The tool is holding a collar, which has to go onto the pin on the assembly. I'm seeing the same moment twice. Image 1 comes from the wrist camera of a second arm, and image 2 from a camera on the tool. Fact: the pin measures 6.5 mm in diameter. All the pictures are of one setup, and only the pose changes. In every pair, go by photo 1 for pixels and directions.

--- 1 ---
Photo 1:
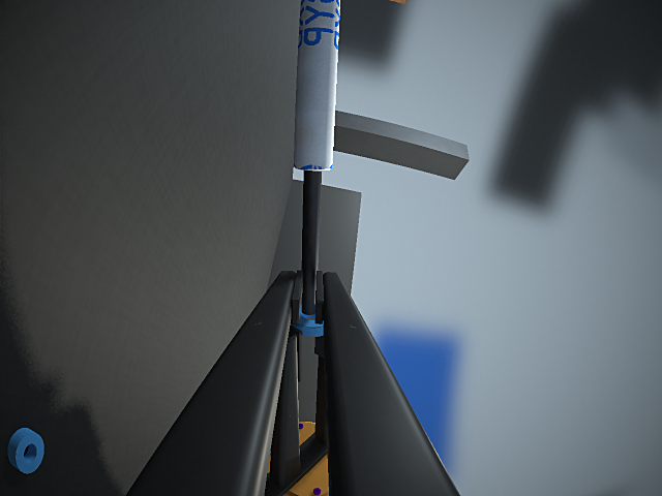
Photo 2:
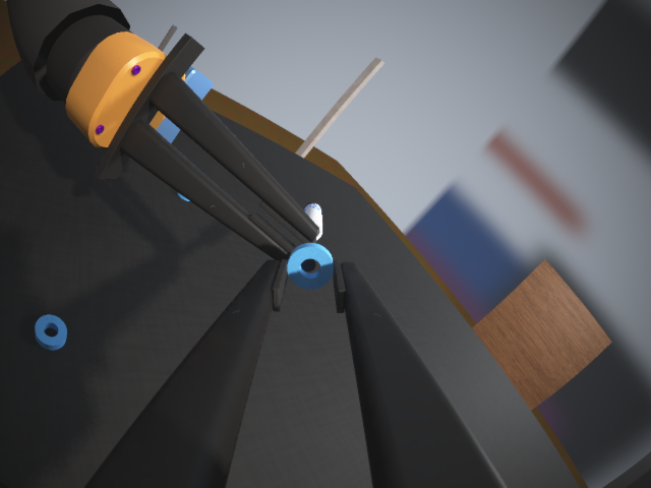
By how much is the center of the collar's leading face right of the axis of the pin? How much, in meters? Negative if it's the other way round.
0.001
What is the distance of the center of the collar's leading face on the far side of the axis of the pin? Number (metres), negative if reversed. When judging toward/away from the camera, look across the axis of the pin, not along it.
0.000
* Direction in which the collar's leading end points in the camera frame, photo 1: [0.07, -0.91, -0.42]

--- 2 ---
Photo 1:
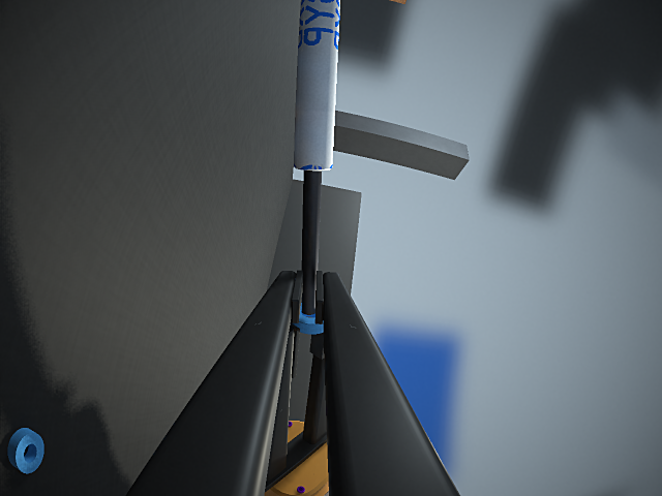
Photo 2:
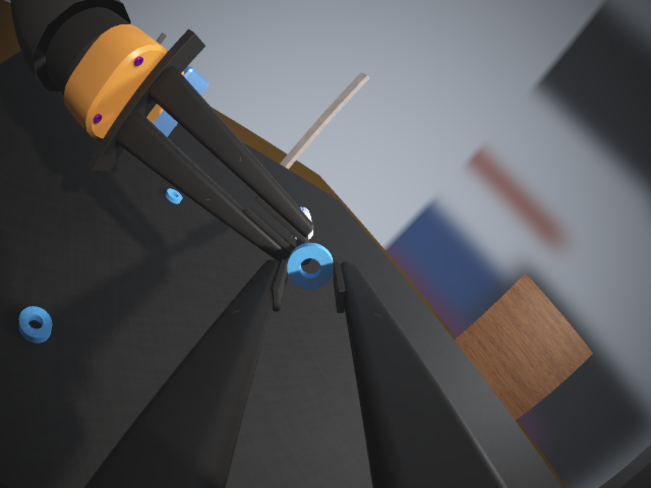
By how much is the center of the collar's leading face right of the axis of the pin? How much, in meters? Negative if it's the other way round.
0.001
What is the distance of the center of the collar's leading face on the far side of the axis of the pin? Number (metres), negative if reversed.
0.003
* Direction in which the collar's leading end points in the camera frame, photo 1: [0.12, -0.92, -0.37]

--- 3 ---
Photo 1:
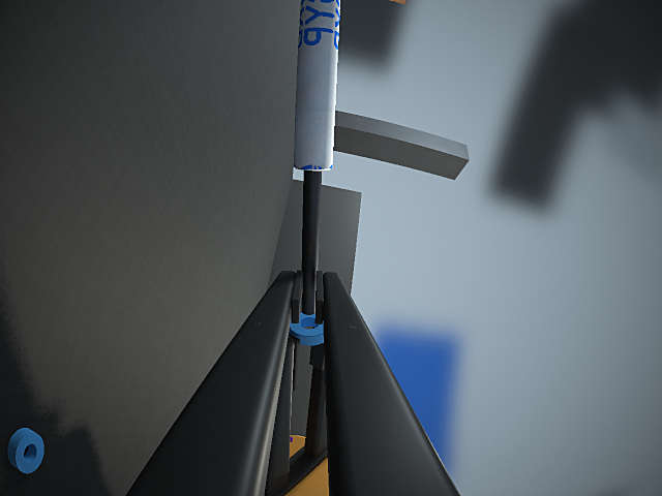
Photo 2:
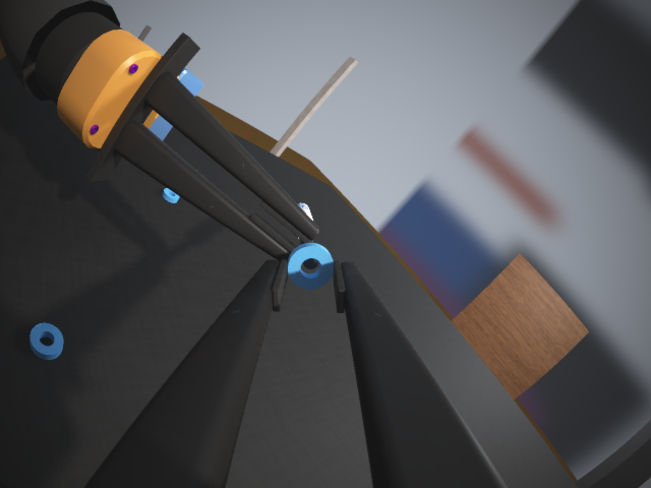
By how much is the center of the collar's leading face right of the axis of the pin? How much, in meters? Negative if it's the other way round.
0.000
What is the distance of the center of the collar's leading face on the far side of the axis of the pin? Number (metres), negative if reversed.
-0.001
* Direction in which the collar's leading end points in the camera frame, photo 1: [0.02, -0.91, -0.42]

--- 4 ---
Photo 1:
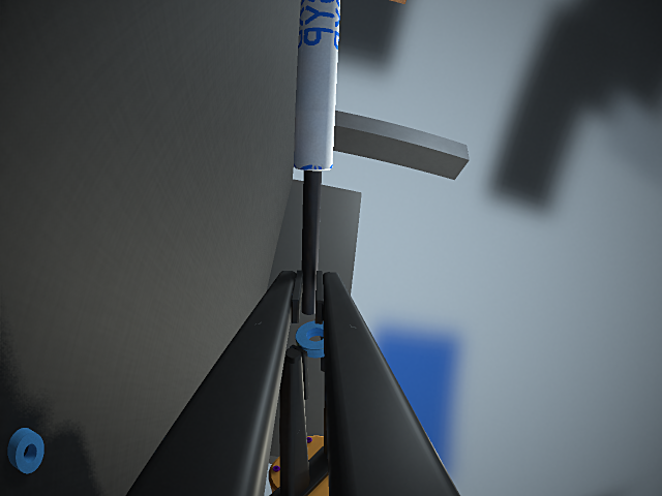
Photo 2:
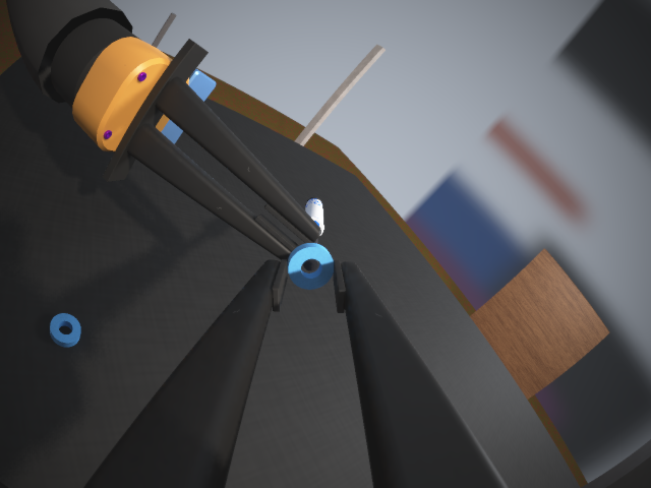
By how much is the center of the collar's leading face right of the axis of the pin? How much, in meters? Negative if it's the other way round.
0.003
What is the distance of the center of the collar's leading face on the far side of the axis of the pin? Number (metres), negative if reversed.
-0.003
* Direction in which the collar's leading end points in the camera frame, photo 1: [-0.05, -0.86, -0.51]

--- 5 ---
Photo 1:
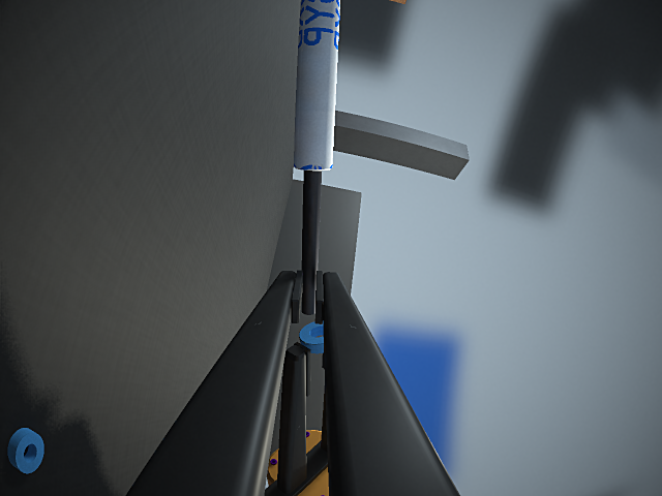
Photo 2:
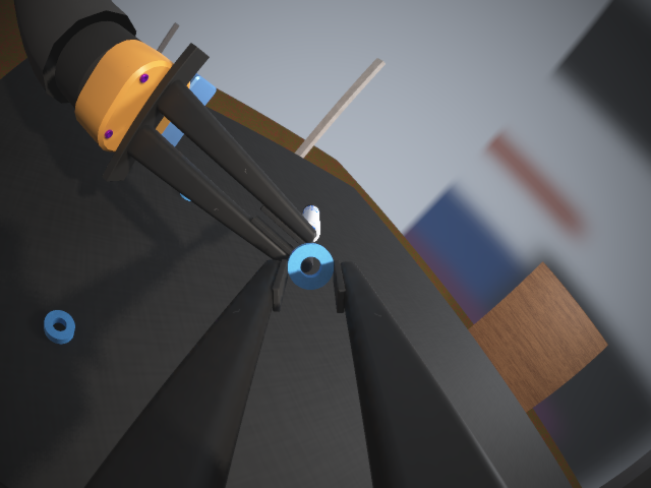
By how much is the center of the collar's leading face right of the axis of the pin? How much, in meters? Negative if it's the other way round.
0.005
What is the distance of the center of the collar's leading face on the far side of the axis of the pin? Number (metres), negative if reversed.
-0.001
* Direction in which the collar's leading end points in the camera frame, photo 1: [-0.15, -0.92, -0.36]

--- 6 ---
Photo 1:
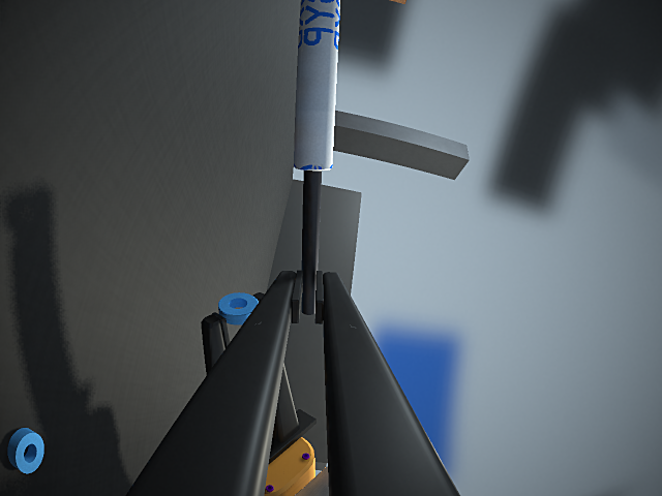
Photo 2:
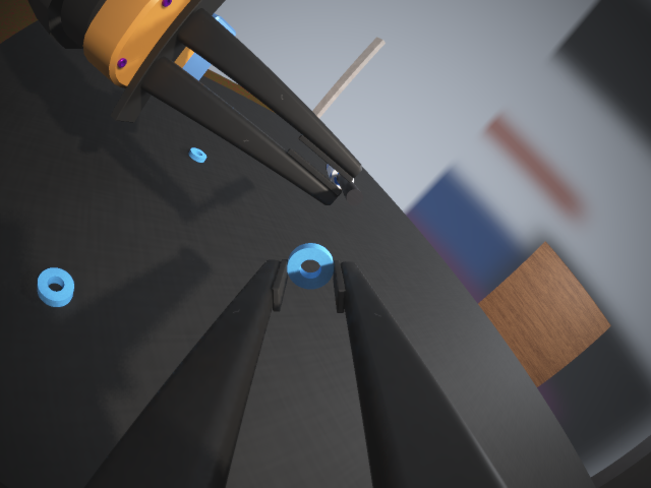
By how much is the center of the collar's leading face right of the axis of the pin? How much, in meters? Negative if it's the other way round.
-0.031
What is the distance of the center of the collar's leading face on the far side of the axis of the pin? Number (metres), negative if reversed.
0.009
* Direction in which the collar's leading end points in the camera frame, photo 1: [0.09, -0.90, -0.43]
